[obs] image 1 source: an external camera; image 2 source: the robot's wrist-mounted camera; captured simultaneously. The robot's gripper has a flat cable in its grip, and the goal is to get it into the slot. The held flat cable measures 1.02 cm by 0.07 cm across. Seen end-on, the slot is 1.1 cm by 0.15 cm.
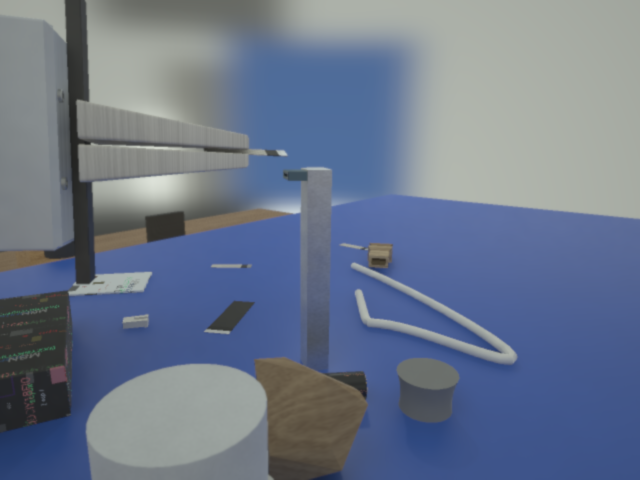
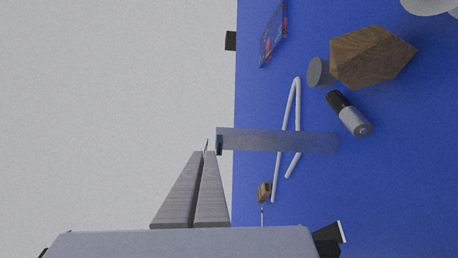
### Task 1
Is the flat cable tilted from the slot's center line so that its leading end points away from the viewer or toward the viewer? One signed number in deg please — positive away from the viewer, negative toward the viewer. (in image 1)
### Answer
0
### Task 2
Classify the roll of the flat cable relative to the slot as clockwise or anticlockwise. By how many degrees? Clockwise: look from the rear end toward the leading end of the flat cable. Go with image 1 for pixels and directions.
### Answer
11° clockwise
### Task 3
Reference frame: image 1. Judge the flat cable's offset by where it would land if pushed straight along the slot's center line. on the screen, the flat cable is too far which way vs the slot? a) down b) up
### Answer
b
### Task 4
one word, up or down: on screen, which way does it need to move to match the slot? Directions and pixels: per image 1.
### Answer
down
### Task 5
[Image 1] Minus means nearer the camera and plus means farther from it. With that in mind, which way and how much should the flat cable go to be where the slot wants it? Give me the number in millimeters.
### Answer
+6.1 mm
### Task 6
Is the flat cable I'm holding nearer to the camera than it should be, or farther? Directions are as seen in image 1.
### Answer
It's nearer than it should be.
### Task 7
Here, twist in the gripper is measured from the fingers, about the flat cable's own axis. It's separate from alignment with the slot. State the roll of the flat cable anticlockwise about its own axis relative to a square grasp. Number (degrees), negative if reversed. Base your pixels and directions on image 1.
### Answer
-17
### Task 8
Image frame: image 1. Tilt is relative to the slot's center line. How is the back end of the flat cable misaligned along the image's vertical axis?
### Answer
Tilted up
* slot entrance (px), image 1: x=285, y=175
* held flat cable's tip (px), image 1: x=285, y=153
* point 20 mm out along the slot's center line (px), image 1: x=246, y=175
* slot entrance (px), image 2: x=219, y=148
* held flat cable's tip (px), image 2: x=206, y=143
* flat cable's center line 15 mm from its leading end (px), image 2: x=205, y=154
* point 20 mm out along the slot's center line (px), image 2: x=220, y=164
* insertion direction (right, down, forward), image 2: [-0.07, -0.50, 0.86]
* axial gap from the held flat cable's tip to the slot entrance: 0.8 mm
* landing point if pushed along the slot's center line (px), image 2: x=206, y=142
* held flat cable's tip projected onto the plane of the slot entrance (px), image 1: x=287, y=153
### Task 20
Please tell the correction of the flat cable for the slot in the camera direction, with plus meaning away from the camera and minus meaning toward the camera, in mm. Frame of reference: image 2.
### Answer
+6.1 mm
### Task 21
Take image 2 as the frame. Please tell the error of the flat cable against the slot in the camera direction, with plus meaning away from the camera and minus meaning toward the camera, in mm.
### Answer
-6.1 mm
